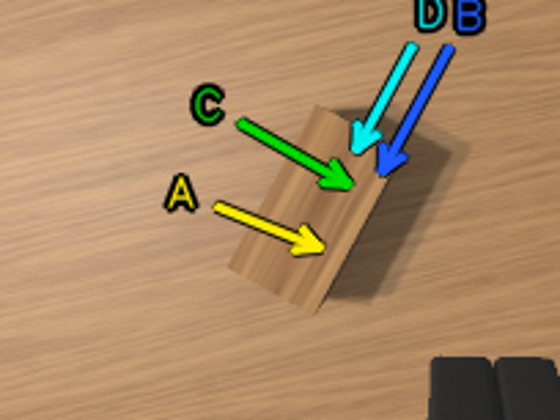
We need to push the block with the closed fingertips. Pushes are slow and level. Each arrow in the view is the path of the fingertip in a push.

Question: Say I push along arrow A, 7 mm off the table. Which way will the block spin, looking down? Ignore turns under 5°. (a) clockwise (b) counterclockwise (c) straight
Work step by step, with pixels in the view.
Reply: The push goes from [217, 206] to [319, 247].
In the view, it goes mostly right.
The center of mass is at [321, 206]. Projected to the push's height, it's at [325, 205].
The push's line passes below the center of mass.
Pushing right, below the center of mass, turns it counterclockwise.
Answer: b
